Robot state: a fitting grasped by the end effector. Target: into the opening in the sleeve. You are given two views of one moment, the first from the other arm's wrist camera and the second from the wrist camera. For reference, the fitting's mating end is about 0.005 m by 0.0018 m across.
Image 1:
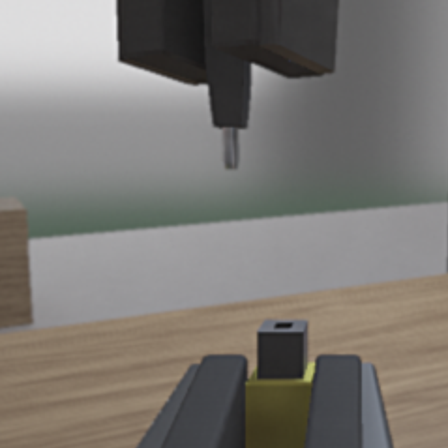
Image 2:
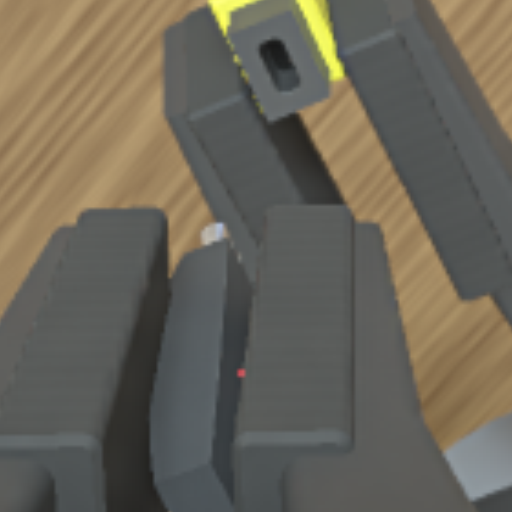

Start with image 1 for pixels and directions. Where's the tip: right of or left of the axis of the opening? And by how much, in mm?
Left, 7.4 mm
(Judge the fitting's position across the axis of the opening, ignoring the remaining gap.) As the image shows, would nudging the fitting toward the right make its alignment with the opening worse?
No
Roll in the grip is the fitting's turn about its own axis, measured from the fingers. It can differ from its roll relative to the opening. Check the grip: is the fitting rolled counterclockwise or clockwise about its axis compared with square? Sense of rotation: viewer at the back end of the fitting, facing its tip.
Counterclockwise
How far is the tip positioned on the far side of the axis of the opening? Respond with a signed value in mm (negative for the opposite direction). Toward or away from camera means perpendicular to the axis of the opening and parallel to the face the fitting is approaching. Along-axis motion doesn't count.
-3.3
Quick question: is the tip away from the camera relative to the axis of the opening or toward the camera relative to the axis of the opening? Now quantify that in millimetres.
Toward, 3.3 mm
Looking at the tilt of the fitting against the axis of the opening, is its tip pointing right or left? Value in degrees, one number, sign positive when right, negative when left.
0.5
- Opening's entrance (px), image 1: [283, 325]
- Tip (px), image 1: [231, 169]
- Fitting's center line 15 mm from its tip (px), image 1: [229, 64]
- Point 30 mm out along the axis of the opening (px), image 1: [282, 123]
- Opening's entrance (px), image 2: [279, 66]
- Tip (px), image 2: [224, 242]
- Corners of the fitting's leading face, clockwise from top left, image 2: [208, 226], [222, 221], [240, 257], [225, 262]
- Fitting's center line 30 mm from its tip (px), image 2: [206, 454]
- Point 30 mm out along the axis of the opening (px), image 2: [278, 207]
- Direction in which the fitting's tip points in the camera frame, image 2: [-0.02, -0.31, 0.95]
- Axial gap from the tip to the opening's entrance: 23.1 mm
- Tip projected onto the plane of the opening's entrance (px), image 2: [232, 130]
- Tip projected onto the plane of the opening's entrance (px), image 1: [232, 330]
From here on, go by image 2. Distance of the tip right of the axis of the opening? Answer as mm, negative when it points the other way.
-4.3
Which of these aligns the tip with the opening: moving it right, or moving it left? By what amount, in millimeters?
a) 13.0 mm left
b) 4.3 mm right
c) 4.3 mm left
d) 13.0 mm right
b
